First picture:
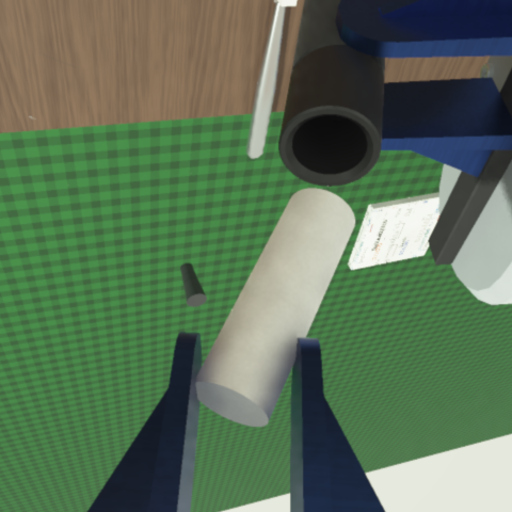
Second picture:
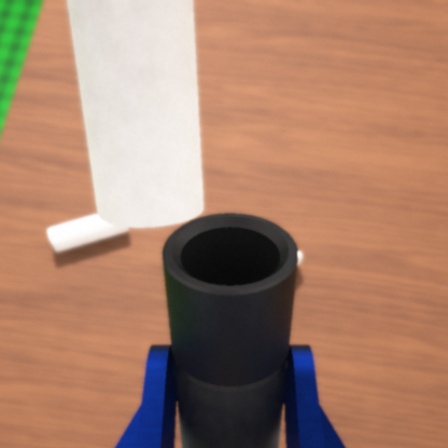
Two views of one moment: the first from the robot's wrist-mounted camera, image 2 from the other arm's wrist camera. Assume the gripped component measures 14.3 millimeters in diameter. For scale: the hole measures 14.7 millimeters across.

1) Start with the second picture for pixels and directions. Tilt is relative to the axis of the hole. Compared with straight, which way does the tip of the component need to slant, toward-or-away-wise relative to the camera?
Away from the camera

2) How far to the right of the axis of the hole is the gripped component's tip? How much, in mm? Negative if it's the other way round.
-10.8

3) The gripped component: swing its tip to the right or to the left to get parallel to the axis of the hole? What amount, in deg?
0 deg
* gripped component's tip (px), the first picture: [321, 214]
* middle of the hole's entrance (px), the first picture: [328, 150]
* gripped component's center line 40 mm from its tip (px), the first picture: [242, 376]
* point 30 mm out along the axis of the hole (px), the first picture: [314, 272]
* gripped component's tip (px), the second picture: [151, 210]
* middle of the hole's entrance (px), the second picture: [230, 248]
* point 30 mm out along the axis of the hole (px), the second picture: [230, 23]
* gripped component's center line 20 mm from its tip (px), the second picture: [135, 46]
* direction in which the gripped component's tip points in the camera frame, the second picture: [0.03, 0.88, 0.48]
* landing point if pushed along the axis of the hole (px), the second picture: [155, 251]
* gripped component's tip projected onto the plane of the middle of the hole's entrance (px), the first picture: [324, 190]
